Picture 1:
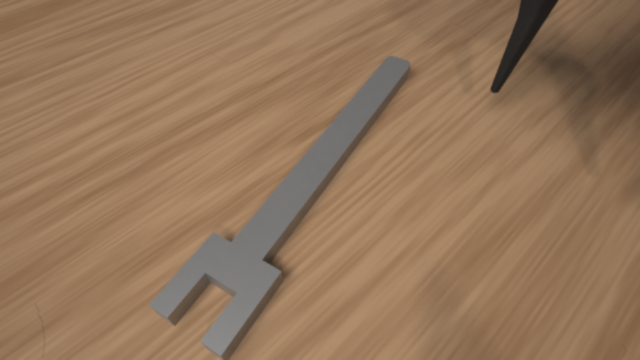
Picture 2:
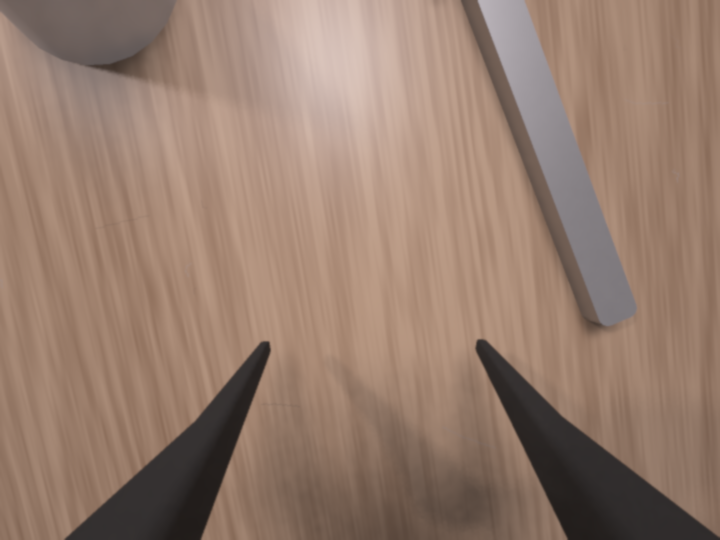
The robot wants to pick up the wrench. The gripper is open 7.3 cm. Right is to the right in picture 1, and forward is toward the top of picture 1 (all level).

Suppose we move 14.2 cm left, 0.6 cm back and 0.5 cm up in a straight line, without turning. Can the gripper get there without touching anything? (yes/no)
yes
